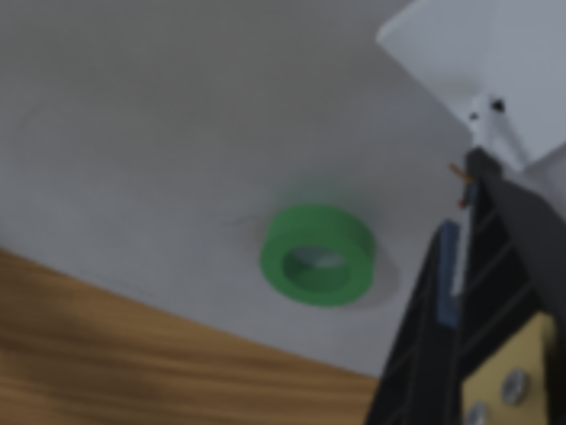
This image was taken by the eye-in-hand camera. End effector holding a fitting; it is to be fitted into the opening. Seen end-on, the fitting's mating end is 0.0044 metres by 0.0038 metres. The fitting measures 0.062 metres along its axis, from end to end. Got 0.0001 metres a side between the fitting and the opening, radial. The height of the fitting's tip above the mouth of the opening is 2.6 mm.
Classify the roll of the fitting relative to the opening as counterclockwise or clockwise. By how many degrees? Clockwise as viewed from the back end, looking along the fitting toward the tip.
Hard to tell from this view: probably between 37 degrees clockwise and 13 degrees counterclockwise. I'd look again from closer, or from another side.
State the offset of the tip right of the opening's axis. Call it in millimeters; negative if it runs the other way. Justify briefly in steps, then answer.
Tip at (482, 95), opening at (498, 106)
Gap along the axis ≈ 2.6 mm
Pushed straight in, it lands at (482, 89)
Its miss has a component of 14.9 px left
Scale that way ≈ 4.26 px/mm
Offset = 14.9 / 4.26 = 3.5 mm
So: -3.5
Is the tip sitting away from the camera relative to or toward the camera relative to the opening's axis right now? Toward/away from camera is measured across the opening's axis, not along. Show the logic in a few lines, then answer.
Tip at (482, 95), opening at (498, 106)
Gap along the axis ≈ 2.6 mm
Pushed straight in, it lands at (482, 89)
Its miss has a component of 17.0 px toward the camera
Scale that way ≈ 3.48 px/mm
Offset = 17.0 / 3.48 = 4.9 mm
So: toward
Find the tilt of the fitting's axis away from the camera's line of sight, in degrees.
35 degrees
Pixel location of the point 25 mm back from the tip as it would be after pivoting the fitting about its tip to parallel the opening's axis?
(483, 166)
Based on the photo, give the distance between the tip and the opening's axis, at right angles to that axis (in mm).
6.0 mm
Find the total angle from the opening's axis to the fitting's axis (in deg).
0 degrees
